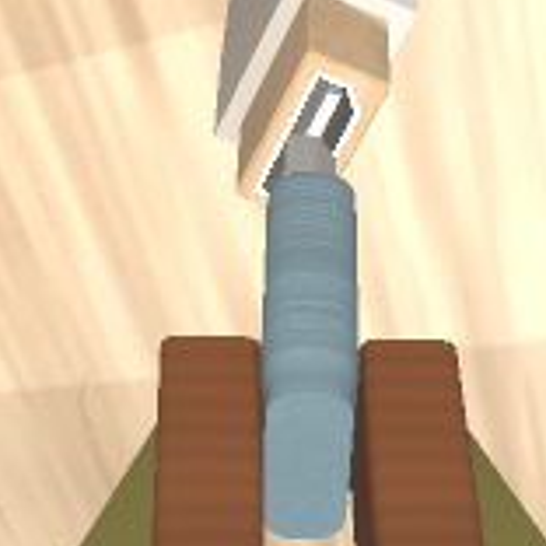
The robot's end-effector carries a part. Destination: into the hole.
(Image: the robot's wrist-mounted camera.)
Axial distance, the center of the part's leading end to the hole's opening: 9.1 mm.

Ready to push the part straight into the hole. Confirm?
No. Roll the part 22° clockwise, as seen from its back end. Then push it straight in.
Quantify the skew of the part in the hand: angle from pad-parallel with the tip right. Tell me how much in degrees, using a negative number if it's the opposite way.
2
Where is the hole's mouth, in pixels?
[311, 143]
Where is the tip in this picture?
[309, 197]
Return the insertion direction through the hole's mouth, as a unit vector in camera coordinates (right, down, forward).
[-0.03, -0.72, 0.70]
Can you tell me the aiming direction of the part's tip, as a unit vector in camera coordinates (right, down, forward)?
[-0.05, -0.70, 0.72]
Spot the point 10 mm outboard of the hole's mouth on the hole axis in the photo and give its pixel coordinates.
[309, 203]
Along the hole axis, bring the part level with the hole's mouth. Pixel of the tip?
[310, 142]
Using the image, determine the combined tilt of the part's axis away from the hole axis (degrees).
2°
